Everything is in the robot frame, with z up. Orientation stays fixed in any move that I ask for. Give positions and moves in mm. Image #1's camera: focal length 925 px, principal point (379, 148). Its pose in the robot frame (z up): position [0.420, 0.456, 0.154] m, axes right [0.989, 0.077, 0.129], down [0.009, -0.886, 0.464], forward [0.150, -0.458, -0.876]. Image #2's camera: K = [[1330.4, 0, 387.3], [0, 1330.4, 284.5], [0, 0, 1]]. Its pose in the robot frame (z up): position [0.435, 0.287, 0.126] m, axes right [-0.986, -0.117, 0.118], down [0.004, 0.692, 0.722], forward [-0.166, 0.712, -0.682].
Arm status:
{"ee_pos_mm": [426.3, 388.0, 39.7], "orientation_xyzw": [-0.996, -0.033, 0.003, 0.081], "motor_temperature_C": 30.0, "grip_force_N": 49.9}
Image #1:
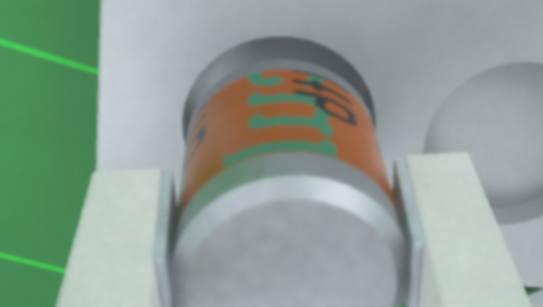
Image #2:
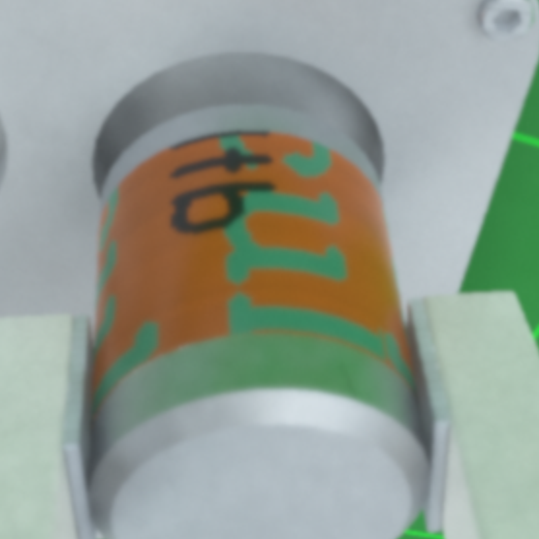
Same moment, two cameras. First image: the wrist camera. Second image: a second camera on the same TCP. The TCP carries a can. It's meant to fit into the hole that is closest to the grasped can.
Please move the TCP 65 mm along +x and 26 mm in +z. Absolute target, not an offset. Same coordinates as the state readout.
[491.3, 388.0, 65.7]
